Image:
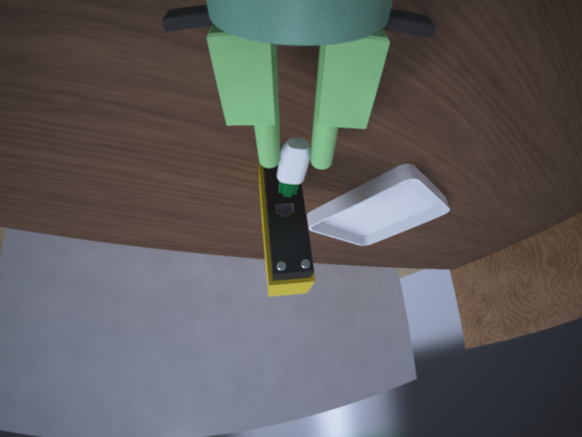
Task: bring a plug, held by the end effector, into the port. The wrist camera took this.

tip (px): [287, 189]
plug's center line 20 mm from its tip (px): [291, 171]
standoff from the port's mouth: 20.7 mm
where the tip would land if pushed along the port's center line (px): [285, 204]
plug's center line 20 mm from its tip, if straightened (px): [289, 173]
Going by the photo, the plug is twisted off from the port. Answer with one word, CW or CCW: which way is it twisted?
CW
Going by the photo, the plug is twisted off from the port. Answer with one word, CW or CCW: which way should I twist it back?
CCW
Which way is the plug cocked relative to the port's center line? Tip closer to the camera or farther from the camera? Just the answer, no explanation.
closer
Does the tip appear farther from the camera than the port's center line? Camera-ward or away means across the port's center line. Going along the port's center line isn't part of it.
yes
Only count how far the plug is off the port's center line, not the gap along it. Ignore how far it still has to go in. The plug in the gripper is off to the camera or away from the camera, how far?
Away from the camera, 3.3 mm.
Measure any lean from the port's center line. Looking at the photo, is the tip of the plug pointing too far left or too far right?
It's pointing too far left.
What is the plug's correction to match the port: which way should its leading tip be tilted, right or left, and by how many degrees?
Right, 3 degrees
